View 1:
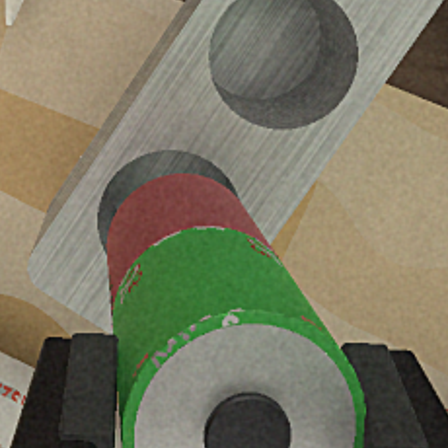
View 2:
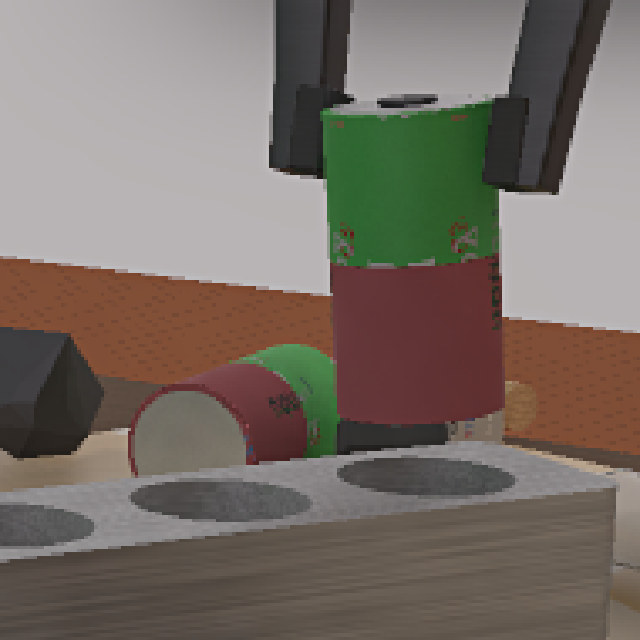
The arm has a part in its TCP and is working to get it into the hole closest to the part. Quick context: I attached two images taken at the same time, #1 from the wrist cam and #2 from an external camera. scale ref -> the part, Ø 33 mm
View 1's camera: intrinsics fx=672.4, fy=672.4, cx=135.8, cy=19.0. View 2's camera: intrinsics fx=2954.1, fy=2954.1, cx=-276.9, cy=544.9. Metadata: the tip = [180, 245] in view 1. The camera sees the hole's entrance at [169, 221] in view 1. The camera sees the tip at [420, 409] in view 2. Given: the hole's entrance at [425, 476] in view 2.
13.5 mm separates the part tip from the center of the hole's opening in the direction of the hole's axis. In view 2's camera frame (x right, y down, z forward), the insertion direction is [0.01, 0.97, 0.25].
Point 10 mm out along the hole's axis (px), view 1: [171, 238]
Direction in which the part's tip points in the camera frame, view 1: [-0.08, -0.07, 0.99]
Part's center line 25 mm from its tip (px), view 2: [415, 286]
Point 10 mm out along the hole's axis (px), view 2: [428, 427]
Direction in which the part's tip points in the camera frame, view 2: [0.09, 0.97, 0.22]
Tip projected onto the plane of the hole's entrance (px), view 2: [417, 475]
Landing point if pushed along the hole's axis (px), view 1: [177, 221]
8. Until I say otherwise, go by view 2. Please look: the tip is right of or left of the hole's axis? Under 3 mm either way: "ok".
ok
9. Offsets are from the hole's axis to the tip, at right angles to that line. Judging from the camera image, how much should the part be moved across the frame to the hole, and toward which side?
1.7 mm toward the right
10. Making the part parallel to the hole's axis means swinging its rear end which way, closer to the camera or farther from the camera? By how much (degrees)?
0°
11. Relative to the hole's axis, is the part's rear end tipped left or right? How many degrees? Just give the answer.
5° left
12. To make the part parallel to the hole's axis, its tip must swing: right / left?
Left
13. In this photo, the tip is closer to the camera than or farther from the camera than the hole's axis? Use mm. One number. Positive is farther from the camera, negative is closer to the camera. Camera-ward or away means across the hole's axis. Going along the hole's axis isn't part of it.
0.8
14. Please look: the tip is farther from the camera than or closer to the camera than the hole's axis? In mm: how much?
0.8 mm farther
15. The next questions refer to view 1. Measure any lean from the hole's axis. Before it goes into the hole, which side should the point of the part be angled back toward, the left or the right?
It should be angled back toward the right.
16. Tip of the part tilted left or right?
Left
